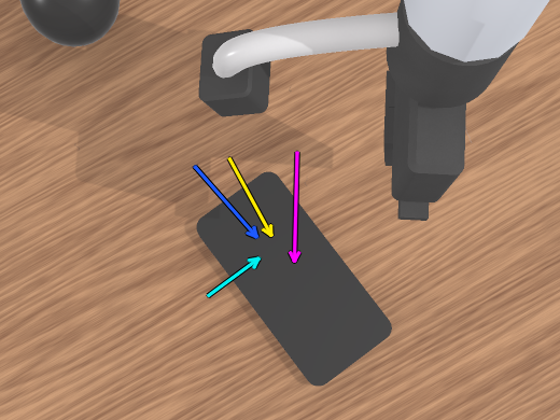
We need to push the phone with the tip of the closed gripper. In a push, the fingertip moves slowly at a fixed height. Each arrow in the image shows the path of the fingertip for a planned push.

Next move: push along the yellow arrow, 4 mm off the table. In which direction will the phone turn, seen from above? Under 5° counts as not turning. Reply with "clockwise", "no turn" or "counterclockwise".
no turn
